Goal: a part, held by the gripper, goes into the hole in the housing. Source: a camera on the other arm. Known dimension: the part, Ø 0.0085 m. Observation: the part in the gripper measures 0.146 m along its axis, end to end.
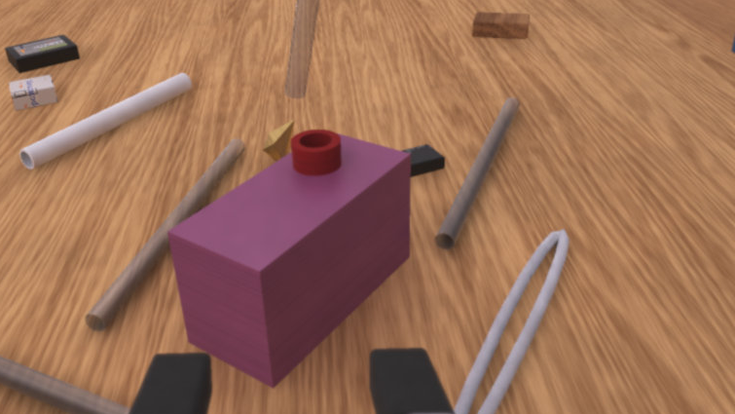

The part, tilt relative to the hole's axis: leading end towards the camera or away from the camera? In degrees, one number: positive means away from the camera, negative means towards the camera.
2

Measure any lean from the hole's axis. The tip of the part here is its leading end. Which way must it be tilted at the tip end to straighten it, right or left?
right

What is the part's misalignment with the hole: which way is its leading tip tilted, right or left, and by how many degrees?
Left, 11 degrees

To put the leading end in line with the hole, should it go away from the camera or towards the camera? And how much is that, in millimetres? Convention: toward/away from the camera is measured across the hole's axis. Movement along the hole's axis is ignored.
Towards, 26.7 mm

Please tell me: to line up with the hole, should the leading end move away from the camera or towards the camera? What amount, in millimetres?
Towards, 26.7 mm

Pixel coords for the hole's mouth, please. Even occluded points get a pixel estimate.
x=315, y=140

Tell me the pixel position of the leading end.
x=295, y=94

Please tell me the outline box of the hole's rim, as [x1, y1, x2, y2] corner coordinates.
[299, 133, 332, 147]

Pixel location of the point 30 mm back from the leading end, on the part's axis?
x=305, y=21

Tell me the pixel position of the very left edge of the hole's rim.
x=299, y=141

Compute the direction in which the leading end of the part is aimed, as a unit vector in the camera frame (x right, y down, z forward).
[-0.14, 0.84, 0.52]

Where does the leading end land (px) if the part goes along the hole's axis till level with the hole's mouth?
x=296, y=111
